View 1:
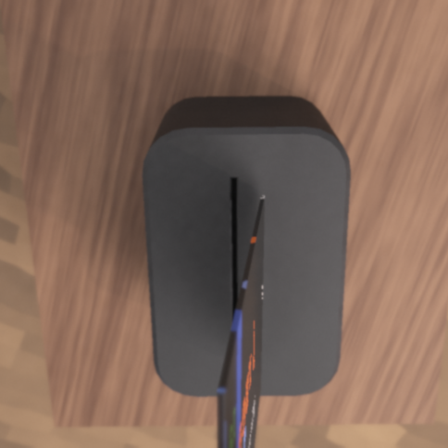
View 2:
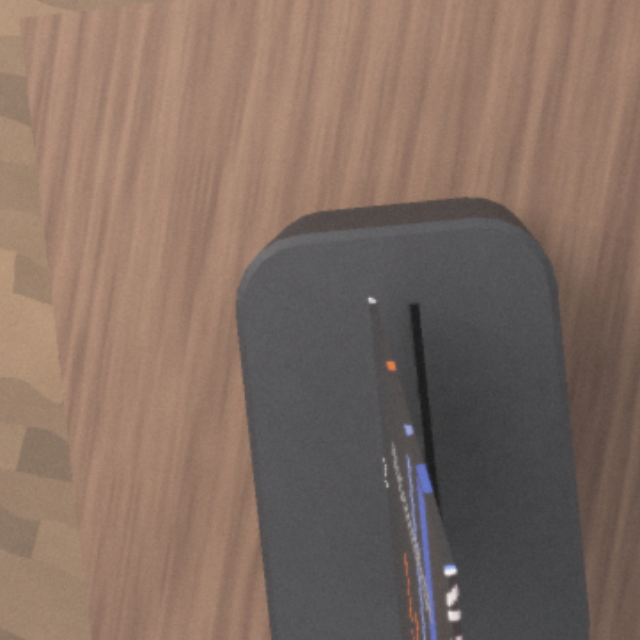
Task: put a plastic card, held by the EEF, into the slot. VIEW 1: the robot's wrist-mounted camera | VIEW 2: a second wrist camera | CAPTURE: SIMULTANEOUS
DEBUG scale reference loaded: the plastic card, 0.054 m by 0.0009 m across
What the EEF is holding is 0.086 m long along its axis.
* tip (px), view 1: x=261, y=294
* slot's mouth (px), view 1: x=234, y=274
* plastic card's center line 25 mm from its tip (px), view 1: x=254, y=342
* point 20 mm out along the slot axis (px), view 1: x=235, y=315
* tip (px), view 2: x=386, y=460
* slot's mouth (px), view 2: x=431, y=469
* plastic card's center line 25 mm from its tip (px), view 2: x=402, y=532
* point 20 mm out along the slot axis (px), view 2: x=432, y=514
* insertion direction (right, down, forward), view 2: [0.09, -0.05, 0.99]
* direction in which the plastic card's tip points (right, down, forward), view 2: [-0.03, -0.14, 0.99]
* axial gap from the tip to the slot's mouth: 5 mm
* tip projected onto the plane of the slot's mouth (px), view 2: x=387, y=451
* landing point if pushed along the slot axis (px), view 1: x=260, y=286
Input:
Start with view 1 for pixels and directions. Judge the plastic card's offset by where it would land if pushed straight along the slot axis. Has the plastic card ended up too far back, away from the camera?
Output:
Yes
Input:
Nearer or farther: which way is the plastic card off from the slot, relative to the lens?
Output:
Farther
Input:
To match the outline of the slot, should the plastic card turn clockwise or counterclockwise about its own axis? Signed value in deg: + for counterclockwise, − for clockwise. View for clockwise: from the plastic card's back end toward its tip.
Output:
1
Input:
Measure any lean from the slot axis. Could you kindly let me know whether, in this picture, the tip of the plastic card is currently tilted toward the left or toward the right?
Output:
The tip is tilted toward the right.
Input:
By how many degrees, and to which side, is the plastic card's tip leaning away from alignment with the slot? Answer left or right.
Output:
6 degrees, right
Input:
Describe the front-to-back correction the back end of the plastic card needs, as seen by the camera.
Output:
Leaning away from the camera
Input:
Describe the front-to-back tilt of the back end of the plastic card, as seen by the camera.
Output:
Leaning toward the camera
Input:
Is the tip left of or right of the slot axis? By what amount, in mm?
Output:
7 mm right
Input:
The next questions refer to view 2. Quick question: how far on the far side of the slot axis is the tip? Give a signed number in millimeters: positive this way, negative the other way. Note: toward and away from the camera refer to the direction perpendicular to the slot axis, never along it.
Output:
-3
